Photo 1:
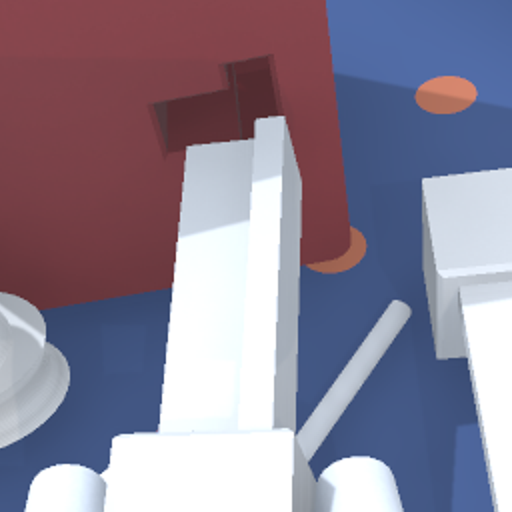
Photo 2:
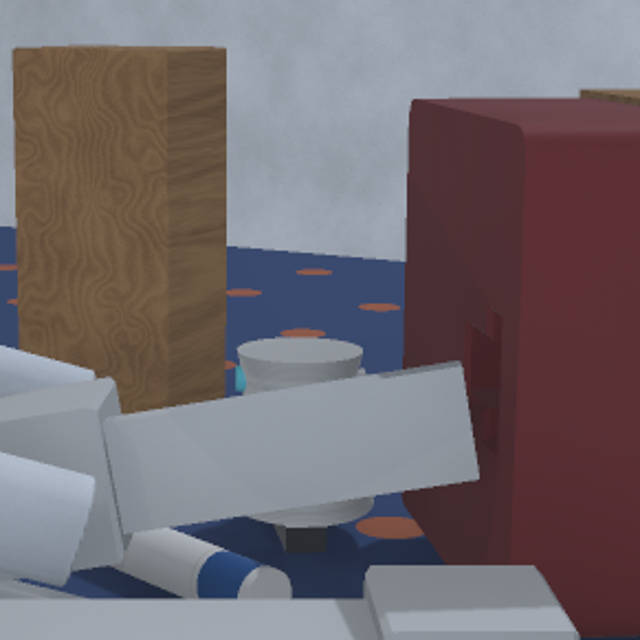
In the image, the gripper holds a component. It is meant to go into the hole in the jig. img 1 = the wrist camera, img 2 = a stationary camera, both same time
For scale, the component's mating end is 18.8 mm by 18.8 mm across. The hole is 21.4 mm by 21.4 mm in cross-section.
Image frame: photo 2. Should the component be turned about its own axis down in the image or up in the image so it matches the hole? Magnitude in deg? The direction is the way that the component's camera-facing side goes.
3° down
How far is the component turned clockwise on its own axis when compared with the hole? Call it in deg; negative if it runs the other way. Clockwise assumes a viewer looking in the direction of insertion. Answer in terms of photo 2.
-3
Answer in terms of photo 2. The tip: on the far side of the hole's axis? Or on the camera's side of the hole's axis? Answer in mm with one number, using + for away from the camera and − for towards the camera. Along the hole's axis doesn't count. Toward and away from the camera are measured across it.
-2
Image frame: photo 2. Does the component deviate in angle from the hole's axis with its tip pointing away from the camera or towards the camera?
Towards
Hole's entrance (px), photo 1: x=218, y=121
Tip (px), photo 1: x=242, y=156
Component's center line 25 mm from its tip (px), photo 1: x=235, y=272
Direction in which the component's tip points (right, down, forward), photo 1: [0.05, -0.89, 0.45]
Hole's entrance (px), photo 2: x=481, y=370
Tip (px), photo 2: x=465, y=410
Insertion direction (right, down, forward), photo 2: [1.00, -0.02, 0.09]
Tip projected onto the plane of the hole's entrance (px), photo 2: x=484, y=410
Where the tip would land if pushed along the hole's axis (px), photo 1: x=241, y=144
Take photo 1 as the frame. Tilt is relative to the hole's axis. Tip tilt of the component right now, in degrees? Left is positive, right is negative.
-8°
